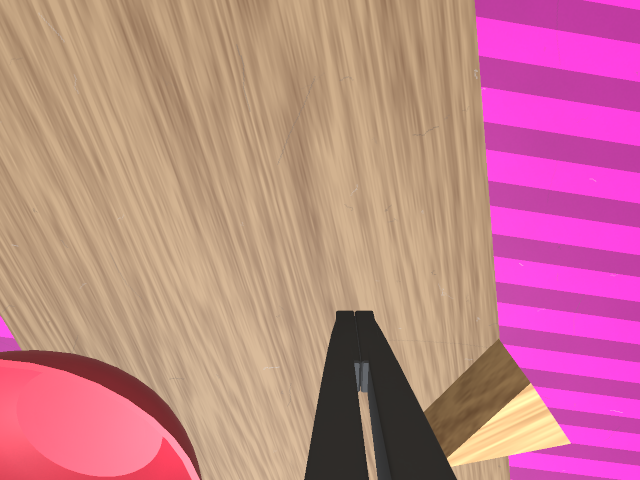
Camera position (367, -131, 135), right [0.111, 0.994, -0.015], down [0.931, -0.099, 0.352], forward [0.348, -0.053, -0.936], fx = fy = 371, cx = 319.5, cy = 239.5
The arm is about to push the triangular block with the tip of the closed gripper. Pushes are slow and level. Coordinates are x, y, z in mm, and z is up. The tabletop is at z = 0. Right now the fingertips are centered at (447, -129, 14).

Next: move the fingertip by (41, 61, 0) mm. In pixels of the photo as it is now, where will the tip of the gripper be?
(510, 395)

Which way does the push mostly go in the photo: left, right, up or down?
right

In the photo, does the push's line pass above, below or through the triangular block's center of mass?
Above it

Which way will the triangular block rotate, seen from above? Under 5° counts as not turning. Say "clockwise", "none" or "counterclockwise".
clockwise

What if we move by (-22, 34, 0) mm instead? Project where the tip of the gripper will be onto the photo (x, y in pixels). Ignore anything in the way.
(446, 262)

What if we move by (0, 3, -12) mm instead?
(358, 306)

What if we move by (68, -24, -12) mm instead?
(314, 435)
